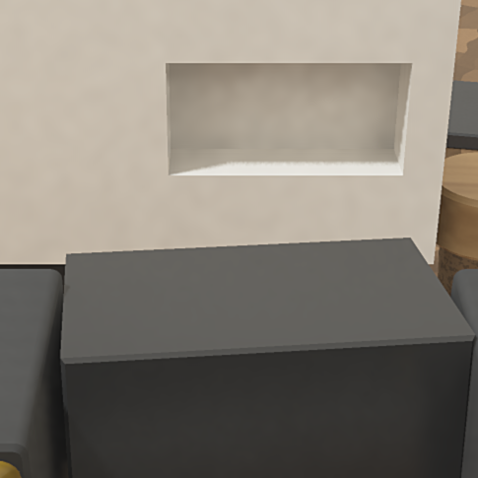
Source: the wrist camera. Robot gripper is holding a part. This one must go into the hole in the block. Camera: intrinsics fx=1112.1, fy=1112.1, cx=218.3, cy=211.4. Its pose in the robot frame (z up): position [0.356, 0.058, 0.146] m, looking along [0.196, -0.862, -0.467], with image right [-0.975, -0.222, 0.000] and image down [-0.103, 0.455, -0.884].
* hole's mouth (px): (287, 120)
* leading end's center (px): (240, 318)
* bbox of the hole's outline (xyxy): [165, 63, 412, 175]
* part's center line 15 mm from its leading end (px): (258, 386)
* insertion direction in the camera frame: [0.00, -0.47, 0.88]
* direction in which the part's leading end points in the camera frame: [-0.10, -0.37, 0.92]
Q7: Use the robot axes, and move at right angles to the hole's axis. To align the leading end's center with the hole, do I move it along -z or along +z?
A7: -z
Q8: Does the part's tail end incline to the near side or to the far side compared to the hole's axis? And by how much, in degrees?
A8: near side, 5 degrees
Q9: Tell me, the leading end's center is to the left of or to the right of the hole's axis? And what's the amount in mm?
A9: left, 9 mm
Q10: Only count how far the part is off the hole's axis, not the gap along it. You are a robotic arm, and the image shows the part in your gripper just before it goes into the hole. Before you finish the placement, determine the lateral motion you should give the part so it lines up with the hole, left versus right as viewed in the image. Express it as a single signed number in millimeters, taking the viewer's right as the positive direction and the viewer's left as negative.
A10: +9 mm
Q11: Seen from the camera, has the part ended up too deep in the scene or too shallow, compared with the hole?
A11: Too shallow
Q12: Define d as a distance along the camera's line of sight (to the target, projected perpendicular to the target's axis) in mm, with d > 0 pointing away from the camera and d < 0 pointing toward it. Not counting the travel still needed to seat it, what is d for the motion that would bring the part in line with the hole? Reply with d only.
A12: 4
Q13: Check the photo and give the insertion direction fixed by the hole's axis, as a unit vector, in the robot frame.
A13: [0.22, -0.98, 0.00]
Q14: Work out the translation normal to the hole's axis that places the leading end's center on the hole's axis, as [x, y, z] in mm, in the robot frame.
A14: [-8.8, -2.0, -3.2]
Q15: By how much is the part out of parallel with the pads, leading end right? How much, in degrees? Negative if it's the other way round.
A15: -6
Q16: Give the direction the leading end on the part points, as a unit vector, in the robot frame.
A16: [0.32, -0.94, -0.10]
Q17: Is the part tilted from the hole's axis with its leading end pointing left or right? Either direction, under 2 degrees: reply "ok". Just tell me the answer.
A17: left
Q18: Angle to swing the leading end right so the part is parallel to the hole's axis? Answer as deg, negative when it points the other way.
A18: +7
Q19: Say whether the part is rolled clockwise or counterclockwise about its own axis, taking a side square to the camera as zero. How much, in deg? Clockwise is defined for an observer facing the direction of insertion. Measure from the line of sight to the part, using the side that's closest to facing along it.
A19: clockwise, 13 degrees
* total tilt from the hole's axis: 8 degrees
